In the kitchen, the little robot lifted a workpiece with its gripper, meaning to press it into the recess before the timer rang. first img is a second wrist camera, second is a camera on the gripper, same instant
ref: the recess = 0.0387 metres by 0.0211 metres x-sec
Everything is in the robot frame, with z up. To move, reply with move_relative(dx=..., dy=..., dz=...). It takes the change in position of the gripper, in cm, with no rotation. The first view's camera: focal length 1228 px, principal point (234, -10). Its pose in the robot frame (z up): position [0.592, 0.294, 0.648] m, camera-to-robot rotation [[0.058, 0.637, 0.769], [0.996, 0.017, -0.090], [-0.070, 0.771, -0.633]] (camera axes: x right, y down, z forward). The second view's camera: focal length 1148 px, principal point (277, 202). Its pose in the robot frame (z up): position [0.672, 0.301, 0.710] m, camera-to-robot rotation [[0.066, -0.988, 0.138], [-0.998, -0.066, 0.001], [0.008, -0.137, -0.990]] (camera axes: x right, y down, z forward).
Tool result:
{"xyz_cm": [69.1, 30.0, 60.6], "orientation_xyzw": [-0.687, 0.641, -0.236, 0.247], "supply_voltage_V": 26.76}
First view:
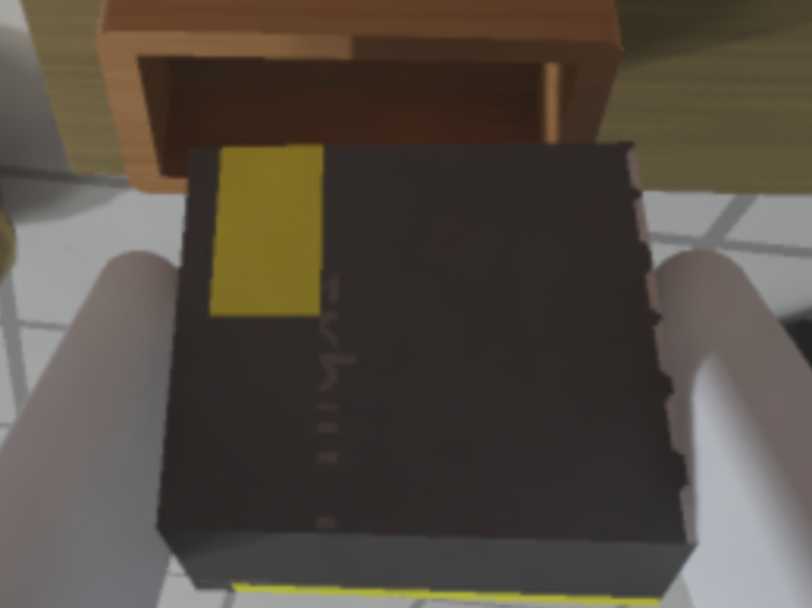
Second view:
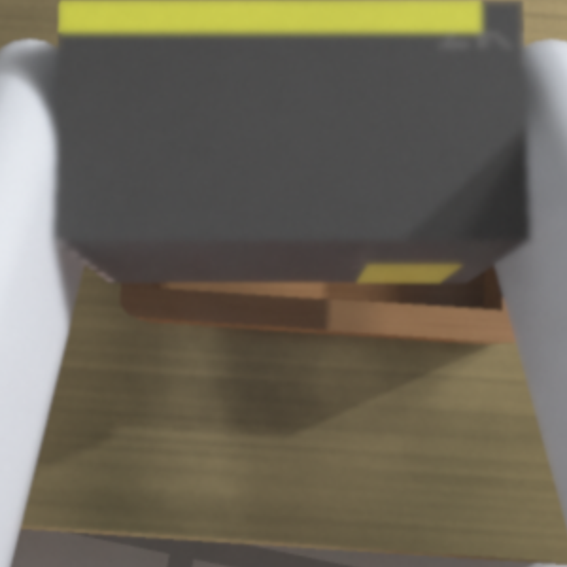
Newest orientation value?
[-0.687, 0.641, -0.236, 0.247]

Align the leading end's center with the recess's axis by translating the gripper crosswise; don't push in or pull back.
move_relative(dx=0.0, dy=-0.5, dz=0.0)

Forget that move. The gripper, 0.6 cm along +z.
move_relative(dx=0.0, dy=0.0, dz=0.6)
